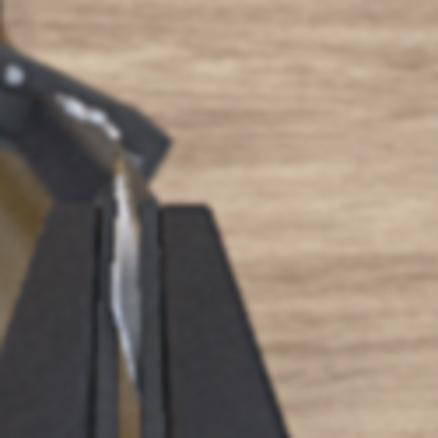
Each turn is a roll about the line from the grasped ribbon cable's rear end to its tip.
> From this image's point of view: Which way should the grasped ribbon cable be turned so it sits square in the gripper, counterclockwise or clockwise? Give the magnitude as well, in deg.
clockwise, 12 deg

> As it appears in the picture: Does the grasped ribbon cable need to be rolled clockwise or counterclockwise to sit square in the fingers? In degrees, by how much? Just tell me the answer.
clockwise, 12 deg
